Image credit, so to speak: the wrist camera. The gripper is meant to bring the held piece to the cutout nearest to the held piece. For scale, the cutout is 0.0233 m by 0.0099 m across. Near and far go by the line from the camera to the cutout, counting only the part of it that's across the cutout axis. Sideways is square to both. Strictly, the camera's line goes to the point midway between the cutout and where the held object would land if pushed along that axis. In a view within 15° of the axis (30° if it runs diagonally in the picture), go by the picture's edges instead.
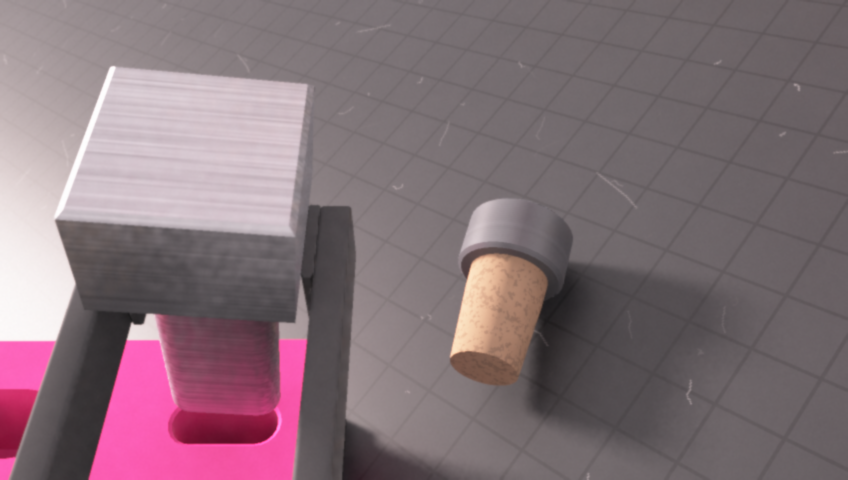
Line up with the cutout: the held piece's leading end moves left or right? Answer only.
Left

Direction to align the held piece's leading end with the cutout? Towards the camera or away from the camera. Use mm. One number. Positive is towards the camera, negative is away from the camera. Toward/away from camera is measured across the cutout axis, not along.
1.2

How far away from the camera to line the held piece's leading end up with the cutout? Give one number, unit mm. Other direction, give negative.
-1.2

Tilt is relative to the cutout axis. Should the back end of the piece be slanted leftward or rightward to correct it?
It should be slanted leftward.

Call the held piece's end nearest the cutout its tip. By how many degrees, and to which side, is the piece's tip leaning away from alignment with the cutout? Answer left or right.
6 degrees, left

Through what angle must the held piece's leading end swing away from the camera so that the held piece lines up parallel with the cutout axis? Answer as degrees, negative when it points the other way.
-3

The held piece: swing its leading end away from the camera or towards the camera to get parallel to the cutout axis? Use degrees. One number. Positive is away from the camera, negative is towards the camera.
-3

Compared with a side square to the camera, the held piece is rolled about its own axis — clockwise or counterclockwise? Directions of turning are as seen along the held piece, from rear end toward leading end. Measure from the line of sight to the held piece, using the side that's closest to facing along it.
Clockwise

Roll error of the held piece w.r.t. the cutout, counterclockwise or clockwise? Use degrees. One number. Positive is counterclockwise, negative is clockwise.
0

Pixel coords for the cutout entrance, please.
(224, 422)

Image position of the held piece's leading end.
(227, 394)

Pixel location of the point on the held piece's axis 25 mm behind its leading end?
(219, 328)

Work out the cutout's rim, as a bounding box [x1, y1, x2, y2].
[171, 401, 277, 443]

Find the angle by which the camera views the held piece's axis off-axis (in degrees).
30

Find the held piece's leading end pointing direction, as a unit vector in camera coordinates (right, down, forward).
[-0.12, 0.64, 0.76]

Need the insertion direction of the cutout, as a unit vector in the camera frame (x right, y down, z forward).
[0.00, 0.65, 0.76]

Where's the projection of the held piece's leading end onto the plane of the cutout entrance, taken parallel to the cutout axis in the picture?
(233, 413)

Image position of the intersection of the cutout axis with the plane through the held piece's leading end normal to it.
(217, 402)

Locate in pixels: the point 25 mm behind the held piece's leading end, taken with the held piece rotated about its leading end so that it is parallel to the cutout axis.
(203, 327)
